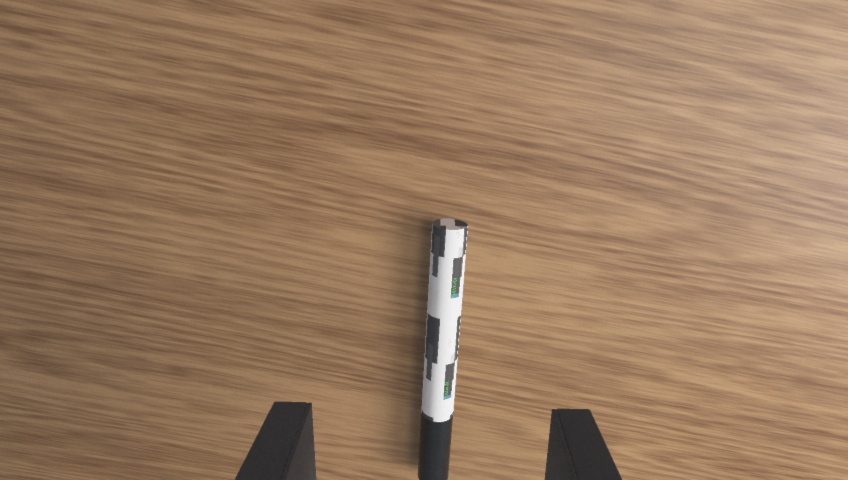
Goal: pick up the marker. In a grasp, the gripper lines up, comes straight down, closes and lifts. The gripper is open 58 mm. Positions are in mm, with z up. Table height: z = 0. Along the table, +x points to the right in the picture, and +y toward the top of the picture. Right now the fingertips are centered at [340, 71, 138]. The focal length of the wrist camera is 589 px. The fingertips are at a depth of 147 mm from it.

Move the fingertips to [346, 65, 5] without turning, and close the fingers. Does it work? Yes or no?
Yes
